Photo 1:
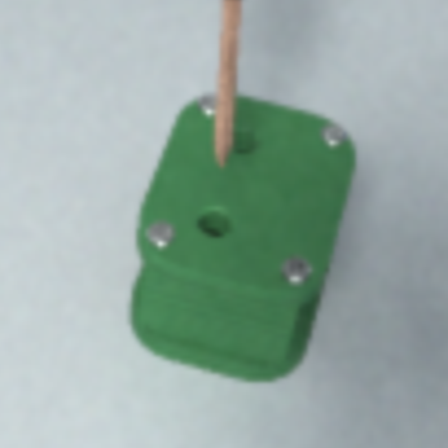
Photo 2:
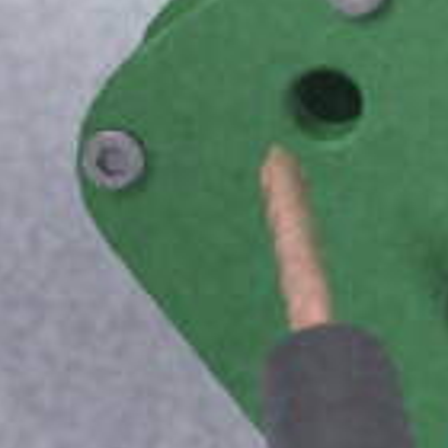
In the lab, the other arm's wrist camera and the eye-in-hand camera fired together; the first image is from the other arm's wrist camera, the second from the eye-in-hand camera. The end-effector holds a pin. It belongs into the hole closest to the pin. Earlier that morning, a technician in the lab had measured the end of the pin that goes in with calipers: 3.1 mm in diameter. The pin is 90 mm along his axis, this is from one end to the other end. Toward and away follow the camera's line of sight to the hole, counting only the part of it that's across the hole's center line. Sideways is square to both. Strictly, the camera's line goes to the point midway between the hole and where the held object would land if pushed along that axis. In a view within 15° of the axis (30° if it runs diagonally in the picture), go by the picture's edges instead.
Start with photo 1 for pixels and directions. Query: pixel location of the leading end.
[221, 167]
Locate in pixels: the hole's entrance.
[215, 221]
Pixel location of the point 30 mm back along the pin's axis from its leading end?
[231, 6]
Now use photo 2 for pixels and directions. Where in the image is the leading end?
[276, 146]
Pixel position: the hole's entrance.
[325, 108]
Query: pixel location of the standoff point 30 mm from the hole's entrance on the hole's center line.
[271, 231]
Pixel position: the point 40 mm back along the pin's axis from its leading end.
[337, 429]
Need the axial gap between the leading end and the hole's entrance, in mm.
16.9 mm
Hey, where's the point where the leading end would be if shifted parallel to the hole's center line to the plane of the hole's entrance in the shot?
[306, 83]
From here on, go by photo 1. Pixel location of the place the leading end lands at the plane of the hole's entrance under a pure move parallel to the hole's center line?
[211, 231]
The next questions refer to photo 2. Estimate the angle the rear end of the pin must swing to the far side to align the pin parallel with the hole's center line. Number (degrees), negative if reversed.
-2
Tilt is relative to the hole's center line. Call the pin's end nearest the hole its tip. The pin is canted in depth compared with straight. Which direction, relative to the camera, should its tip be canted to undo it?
Away from the camera
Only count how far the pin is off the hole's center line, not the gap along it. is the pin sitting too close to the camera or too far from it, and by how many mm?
too close to the camera, 1.2 mm
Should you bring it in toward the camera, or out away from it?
Out away from it
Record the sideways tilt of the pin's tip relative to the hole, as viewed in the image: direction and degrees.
Left, 16°
